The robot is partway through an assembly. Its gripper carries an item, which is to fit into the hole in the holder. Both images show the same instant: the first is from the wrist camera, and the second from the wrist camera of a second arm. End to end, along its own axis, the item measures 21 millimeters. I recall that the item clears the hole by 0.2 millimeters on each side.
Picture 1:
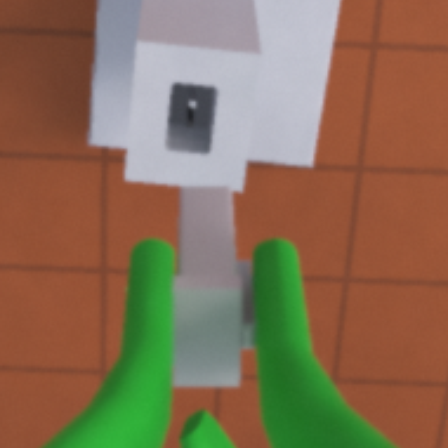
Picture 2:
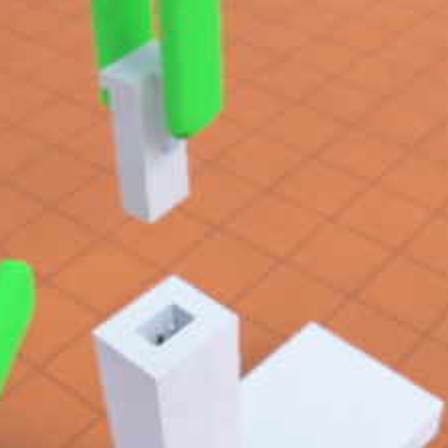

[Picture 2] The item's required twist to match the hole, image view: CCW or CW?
CW
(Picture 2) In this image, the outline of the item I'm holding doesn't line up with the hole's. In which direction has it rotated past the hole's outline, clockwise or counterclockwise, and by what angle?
Counterclockwise, 6.2°.
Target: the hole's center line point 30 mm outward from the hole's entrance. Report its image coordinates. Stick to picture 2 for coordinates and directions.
(149, 158)
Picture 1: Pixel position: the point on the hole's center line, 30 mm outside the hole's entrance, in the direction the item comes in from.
(189, 241)
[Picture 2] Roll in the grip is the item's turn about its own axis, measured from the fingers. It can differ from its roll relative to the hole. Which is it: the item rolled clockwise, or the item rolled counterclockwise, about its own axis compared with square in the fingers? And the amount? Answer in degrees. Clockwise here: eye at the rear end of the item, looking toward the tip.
0.0°
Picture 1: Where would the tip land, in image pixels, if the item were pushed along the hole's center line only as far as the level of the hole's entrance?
(204, 127)
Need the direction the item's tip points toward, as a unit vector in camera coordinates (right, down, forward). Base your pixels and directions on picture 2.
[0.00, 0.73, 0.68]
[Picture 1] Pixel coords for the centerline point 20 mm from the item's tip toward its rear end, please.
(206, 331)
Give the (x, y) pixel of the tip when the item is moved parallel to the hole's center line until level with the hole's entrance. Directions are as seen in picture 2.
(168, 332)
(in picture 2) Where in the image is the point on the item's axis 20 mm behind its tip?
(144, 69)
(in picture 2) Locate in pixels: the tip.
(156, 203)
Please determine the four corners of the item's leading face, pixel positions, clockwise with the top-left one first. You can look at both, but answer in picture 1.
(179, 184), (232, 184), (230, 258), (180, 258)
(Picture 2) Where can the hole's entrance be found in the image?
(165, 324)
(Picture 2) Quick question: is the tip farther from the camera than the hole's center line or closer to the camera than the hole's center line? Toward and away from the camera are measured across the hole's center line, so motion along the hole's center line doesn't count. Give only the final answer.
closer
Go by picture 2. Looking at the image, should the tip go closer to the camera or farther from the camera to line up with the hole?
farther
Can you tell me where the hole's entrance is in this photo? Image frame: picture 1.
(191, 119)
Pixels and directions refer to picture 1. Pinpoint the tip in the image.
(205, 222)
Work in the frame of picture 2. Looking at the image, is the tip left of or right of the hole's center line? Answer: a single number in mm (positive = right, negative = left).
0.4
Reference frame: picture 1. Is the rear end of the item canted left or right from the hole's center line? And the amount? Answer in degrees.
0.0°
